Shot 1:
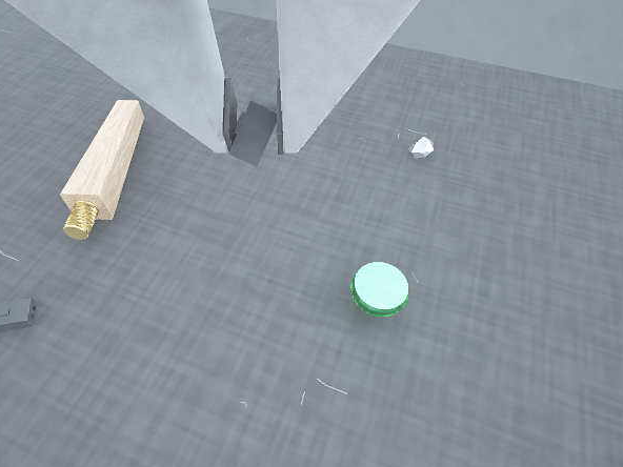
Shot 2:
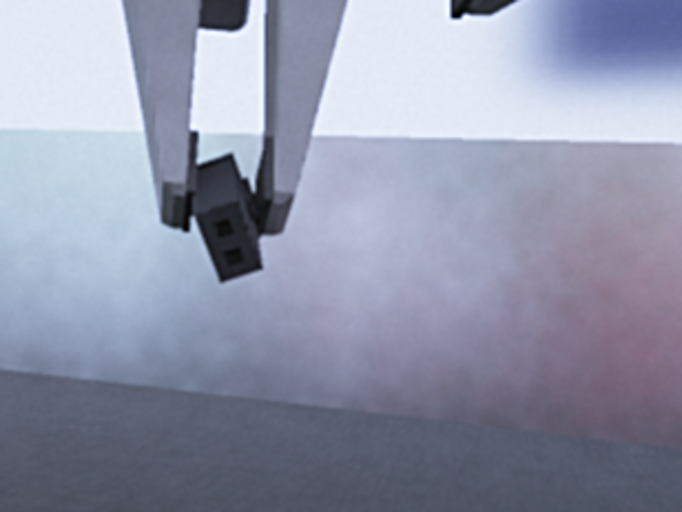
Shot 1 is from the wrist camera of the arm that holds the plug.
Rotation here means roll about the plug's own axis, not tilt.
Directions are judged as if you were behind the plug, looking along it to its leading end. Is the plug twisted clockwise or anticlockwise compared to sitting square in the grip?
clockwise
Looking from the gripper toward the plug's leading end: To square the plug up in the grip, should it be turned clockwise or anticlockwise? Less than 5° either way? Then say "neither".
anticlockwise
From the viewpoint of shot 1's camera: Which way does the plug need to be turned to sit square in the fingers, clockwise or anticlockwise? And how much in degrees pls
anticlockwise, 25°
